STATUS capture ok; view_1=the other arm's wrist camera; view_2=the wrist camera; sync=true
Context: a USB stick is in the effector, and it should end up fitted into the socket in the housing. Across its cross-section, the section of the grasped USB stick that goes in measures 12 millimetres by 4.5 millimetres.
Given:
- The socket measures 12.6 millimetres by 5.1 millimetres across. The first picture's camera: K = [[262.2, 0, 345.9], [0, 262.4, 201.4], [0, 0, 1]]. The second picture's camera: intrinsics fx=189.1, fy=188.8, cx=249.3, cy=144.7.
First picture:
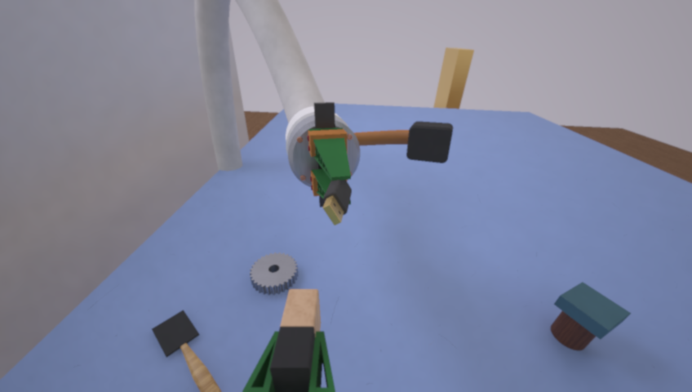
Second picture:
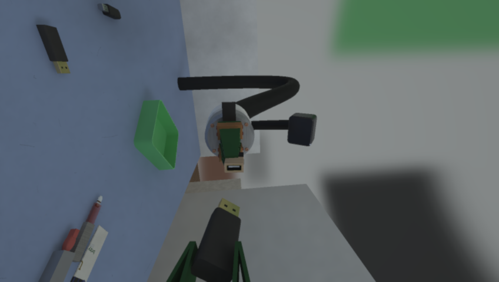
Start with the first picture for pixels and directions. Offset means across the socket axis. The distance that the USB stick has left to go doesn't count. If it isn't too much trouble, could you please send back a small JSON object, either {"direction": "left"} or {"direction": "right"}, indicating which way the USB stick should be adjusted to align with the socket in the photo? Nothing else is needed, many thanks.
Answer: {"direction": "left"}
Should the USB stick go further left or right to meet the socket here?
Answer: left
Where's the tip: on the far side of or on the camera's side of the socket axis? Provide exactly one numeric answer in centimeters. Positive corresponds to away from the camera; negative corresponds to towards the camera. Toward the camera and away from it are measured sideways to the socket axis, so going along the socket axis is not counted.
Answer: -0.13
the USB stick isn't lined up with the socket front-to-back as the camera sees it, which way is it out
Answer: forward, toward the camera
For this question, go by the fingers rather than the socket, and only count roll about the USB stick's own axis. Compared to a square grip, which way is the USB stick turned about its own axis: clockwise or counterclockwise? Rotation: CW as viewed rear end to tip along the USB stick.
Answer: Clockwise
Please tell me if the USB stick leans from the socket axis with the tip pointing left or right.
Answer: Left
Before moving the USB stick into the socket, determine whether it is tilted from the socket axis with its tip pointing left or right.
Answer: Left
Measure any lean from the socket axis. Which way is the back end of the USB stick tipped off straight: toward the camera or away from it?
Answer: The back end is tipped away from the camera.
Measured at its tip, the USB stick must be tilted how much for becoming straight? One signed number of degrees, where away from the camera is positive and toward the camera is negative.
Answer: +3.3°
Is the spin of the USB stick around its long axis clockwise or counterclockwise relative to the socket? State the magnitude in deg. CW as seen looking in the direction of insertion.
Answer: Clockwise, 30.9 deg
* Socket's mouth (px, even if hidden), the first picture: [305, 307]
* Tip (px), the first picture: [332, 215]
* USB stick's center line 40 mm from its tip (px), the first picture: [341, 187]
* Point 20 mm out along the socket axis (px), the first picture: [312, 265]
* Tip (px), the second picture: [229, 205]
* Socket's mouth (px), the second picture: [234, 167]
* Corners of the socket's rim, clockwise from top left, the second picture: [226, 165], [241, 165], [241, 170], [227, 170]
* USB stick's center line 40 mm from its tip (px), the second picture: [214, 264]
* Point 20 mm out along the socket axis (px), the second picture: [232, 180]
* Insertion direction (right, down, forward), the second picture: [-0.03, -0.36, 0.93]
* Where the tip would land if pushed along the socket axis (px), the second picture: [234, 161]
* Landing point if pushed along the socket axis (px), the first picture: [323, 306]
